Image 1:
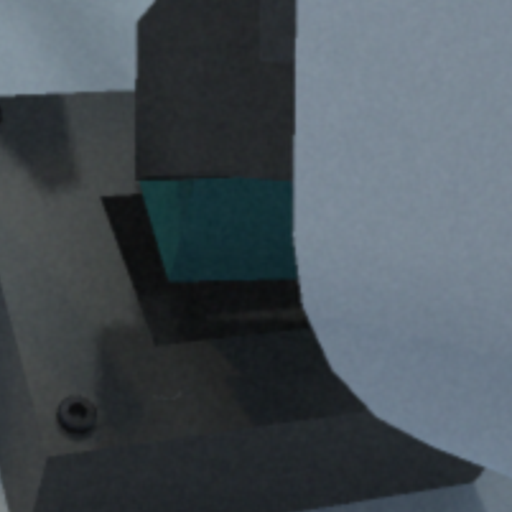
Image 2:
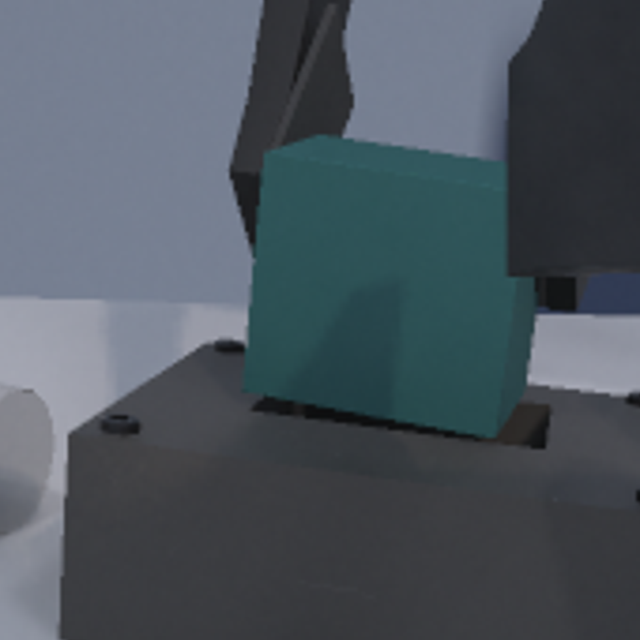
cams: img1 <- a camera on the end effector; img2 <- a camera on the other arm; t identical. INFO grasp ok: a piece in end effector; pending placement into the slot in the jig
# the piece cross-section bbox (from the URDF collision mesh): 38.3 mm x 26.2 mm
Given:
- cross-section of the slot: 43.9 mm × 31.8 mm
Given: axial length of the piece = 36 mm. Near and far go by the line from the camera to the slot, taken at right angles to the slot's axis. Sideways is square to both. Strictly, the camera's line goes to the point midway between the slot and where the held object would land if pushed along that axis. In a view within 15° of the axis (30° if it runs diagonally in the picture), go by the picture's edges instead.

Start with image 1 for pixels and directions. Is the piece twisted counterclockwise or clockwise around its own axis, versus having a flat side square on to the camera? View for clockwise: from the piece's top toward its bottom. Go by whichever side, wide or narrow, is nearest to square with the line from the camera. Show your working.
Across its bottom, its midline runs from [151, 225] to [368, 223]
Square to the camera, that would run from [153, 190] to [375, 259]
So it's rolled about 27° counterclockwise
So: counterclockwise

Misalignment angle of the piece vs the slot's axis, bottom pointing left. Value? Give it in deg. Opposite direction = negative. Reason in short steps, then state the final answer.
Bottom at [262, 224]
10 mm back along its center line: [277, 178]
If it were straight, that would be at [280, 182]
The difference has a component of 4.2 px left
At about 6.27 px/mm, that's 4.2 / 6.27 = 0.7 mm
Its top leans asin(0.7 / 10) = 4° that way, so its bottom points right
So: -4

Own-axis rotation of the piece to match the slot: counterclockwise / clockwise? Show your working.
Across its bottom, its midline runs from [151, 225] to [368, 223]
Matched to the slot, that would run from [155, 234] to [363, 214]
So it's rolled about 7° clockwise
So: counterclockwise

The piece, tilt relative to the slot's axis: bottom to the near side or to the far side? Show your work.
If it were straight, the piece would be seen about 47° from end-on
It's seen about 51° from end-on
Its top leans 51 - 47 = 4° to the far side, so its bottom points to the near side
So: near side

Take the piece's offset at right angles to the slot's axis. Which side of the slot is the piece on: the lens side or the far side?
the far side

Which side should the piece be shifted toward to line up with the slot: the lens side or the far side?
the lens side
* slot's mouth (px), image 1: [249, 255]
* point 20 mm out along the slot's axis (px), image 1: [285, 169]
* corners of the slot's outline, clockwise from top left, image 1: [99, 196], [329, 180], [406, 317], [154, 346]
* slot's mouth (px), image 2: [408, 408]
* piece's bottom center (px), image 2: [388, 392]
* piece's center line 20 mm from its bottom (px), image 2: [403, 265]
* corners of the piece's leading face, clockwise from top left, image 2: [241, 392], [296, 350], [525, 392], [494, 439]
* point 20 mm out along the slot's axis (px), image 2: [422, 282]
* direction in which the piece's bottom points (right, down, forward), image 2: [-0.12, 0.96, 0.25]
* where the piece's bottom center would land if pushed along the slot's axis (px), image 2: [386, 411]
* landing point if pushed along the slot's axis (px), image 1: [257, 236]
